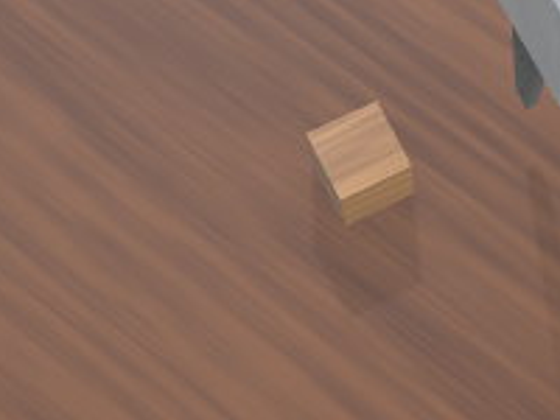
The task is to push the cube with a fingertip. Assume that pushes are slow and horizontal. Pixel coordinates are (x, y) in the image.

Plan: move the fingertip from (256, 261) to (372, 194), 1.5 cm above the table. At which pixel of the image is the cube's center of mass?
(360, 164)

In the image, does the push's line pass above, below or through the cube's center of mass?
Below it

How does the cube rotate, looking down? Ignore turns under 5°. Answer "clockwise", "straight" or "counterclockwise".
counterclockwise
